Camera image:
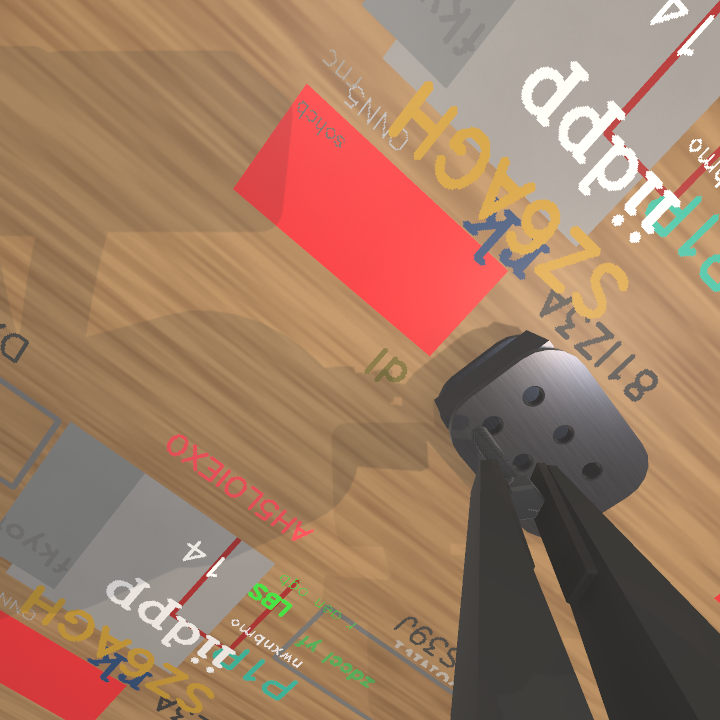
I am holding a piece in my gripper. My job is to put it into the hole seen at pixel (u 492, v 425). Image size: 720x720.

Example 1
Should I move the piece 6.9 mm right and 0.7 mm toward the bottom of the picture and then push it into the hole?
Yes. It's already straight, so go ahead.

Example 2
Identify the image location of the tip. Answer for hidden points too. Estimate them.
(479,433)

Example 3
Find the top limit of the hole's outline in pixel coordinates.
(493,416)

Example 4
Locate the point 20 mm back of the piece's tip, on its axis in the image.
(498,463)

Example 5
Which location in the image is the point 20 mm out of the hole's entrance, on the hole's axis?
(512,452)

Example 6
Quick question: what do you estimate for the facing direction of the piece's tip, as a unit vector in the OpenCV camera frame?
[0.02, -0.25, 0.97]

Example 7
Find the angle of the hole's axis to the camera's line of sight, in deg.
29

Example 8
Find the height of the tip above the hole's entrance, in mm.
7.9

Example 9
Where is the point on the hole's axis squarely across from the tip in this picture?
(499,435)

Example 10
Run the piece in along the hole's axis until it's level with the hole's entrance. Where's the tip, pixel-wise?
(473,423)
